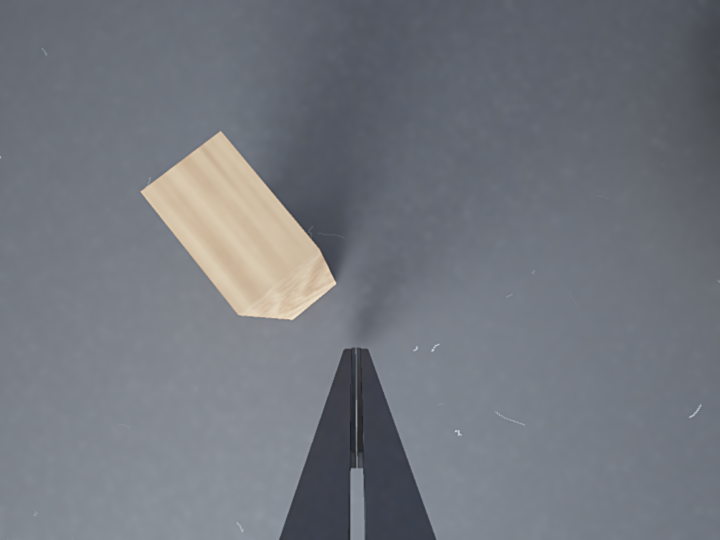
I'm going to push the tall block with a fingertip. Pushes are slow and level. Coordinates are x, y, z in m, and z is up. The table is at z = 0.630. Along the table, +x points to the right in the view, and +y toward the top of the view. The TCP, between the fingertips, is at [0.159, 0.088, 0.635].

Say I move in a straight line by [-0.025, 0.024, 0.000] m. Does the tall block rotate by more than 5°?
Yes.

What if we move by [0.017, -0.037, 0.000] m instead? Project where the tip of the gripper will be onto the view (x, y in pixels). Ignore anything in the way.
[408, 470]

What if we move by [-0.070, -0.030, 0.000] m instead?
[138, 450]

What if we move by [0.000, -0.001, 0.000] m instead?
[356, 357]
